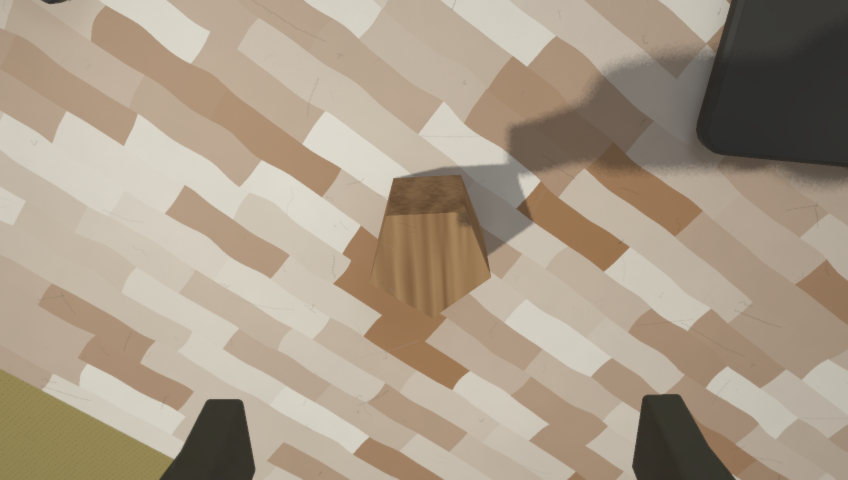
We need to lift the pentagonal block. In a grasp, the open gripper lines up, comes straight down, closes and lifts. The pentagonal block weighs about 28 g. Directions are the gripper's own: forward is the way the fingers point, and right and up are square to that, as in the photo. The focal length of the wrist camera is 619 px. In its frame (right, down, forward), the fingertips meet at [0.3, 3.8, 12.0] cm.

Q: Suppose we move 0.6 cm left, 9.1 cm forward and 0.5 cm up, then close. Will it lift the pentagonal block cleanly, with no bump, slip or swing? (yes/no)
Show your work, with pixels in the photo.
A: Open fingertips: [303, 226] and [534, 222]
Their height above the table: 4.6 cm
Way in: clear.
Between the pads: nothing. They close 0.7 cm short of it.
Answer: no

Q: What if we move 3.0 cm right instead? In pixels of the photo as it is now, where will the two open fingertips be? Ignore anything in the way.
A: [401, 434] and [791, 430]
